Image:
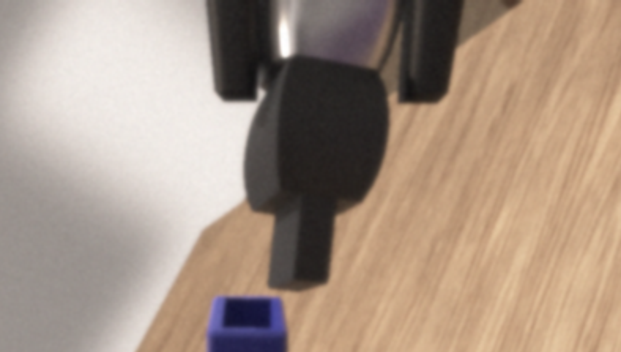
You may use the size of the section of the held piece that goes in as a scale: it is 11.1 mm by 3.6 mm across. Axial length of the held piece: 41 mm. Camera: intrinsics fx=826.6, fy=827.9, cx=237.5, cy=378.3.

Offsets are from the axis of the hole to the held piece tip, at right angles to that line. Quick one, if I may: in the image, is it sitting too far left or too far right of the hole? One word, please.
right
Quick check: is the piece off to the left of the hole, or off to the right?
It's off to the right.
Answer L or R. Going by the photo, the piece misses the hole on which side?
R
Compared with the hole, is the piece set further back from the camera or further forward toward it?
Further back
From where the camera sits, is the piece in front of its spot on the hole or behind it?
behind
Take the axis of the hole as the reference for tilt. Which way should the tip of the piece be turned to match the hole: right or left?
Right
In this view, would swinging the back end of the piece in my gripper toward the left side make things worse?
No
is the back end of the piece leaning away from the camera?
yes
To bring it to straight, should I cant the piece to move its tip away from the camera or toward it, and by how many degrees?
Tip away from the camera, 19°
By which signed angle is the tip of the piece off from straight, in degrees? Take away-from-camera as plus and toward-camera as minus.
-19°
